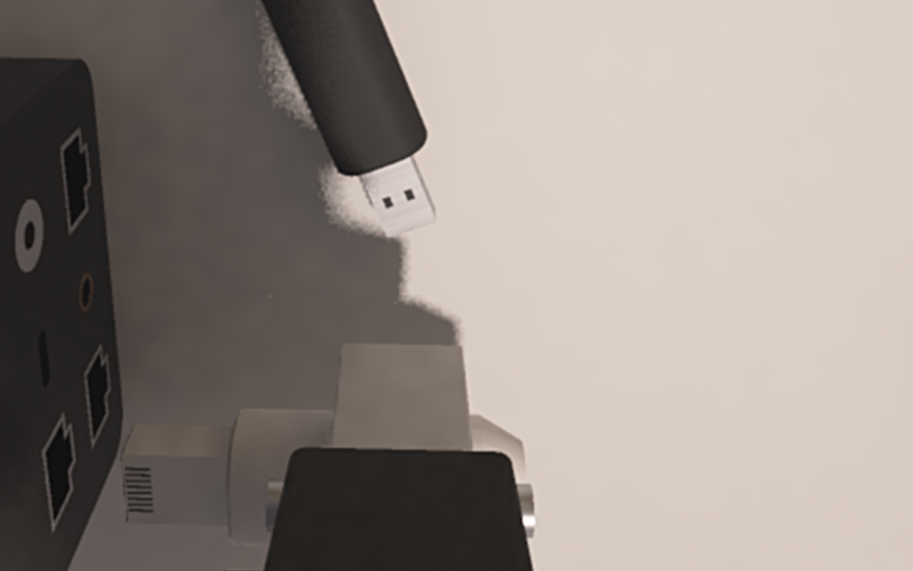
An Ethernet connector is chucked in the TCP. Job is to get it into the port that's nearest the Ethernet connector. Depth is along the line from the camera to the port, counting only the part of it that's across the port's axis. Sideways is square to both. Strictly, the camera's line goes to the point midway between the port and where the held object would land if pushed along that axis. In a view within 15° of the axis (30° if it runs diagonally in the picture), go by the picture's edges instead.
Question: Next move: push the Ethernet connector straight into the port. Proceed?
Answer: Yes. It's lined up and straight, so guide it straight in.
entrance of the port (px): [57, 471]
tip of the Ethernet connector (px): [129, 473]
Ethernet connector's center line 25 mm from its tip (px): [306, 477]
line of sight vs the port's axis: 72°
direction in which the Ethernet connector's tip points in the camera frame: [-1.00, -0.02, 0.01]
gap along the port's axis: 10 mm
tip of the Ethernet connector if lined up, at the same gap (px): [129, 473]
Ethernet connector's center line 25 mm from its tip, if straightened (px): [306, 477]
